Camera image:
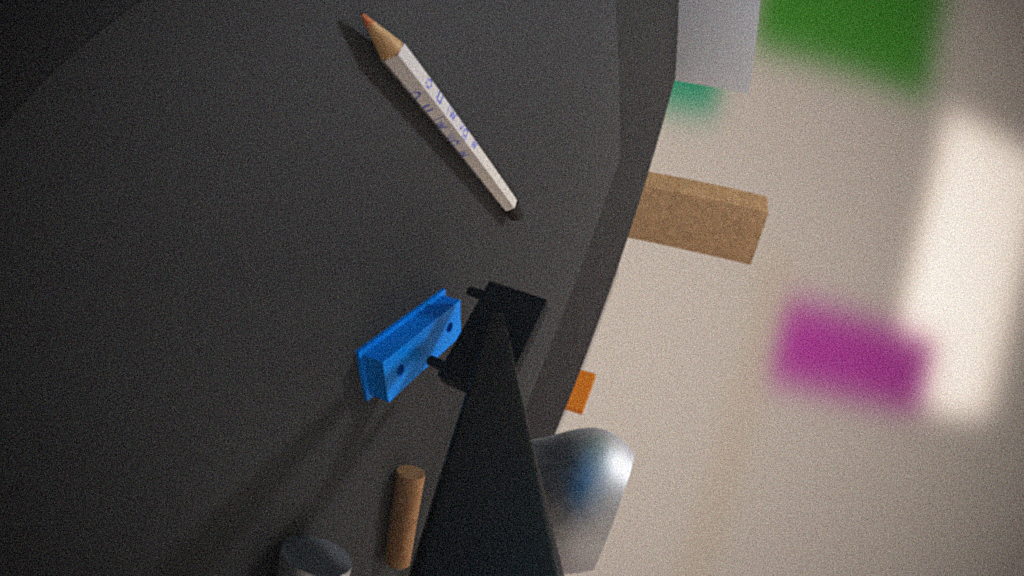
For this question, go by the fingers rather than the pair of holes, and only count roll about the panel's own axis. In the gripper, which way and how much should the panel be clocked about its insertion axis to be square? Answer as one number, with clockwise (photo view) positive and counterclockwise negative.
32°
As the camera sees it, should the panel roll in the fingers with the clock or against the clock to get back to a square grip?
with the clock
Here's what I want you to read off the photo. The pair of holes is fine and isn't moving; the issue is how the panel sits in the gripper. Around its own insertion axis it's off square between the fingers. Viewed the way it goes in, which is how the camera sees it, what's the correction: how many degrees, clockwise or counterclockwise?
32 degrees clockwise
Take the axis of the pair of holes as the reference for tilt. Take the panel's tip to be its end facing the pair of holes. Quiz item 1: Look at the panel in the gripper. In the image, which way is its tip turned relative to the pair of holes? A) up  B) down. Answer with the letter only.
A
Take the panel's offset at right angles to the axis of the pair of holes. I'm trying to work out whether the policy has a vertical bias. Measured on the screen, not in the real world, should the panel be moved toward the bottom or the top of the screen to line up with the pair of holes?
Bottom
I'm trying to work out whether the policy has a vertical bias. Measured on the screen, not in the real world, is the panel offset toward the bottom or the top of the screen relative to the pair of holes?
Top
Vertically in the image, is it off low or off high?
High
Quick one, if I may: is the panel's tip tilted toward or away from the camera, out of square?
Toward
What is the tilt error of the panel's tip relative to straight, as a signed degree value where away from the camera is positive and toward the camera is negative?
-3°
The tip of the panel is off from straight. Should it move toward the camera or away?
away
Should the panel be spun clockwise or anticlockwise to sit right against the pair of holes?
clockwise
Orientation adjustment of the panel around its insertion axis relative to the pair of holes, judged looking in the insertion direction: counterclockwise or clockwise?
clockwise
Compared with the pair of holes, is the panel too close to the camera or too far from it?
Too far
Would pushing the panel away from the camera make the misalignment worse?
Yes
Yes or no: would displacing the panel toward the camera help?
Yes
